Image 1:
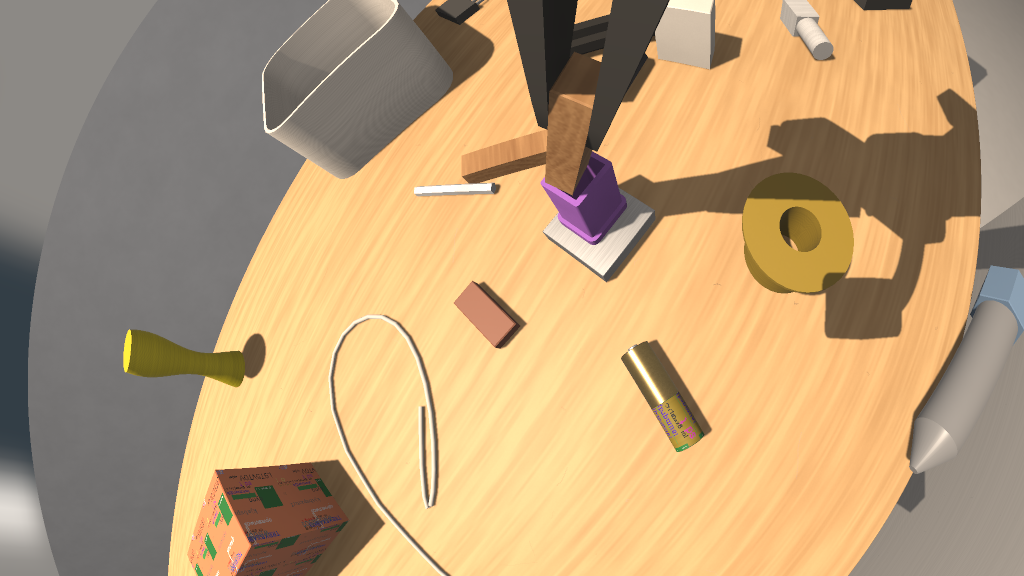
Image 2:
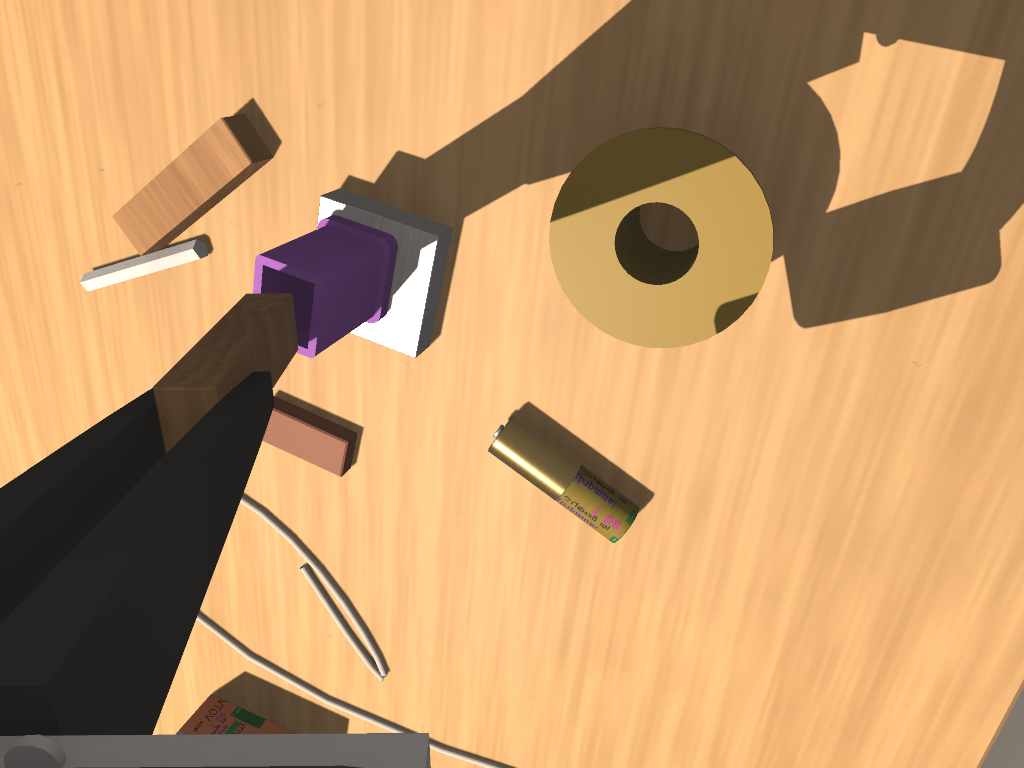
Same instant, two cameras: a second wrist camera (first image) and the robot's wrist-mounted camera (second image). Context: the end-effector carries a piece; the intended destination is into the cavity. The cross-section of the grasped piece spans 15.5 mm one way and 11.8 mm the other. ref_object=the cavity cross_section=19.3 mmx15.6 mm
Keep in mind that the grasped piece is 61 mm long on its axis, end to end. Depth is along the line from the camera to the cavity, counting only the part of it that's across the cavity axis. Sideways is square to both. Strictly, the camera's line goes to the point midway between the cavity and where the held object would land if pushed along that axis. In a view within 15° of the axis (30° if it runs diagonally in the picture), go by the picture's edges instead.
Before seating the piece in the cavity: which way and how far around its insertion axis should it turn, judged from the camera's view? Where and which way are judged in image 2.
clockwise 14°
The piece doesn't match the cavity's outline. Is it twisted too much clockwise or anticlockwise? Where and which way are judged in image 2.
anticlockwise
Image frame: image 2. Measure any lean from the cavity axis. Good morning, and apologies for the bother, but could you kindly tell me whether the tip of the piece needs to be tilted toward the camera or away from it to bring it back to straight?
Toward
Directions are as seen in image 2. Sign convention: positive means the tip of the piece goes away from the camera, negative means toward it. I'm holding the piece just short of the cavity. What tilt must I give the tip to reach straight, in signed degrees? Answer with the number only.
-18
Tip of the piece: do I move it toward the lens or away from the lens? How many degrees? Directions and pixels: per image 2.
Toward the lens, 18°
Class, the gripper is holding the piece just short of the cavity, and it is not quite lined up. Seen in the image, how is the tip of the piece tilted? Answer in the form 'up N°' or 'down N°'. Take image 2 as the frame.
up 9°
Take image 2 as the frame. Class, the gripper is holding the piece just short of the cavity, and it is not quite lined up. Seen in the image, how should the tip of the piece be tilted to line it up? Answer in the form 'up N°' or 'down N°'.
down 9°
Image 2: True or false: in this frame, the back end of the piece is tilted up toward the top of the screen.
False
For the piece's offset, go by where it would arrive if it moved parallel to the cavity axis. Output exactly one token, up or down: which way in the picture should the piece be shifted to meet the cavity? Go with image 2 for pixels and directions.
up
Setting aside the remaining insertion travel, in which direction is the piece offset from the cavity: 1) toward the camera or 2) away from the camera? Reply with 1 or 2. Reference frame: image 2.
2
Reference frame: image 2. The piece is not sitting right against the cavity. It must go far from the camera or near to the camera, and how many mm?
Near to the camera, by 3.0 mm.
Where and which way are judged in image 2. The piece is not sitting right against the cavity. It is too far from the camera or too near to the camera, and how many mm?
Too far from the camera, by 3.0 mm.
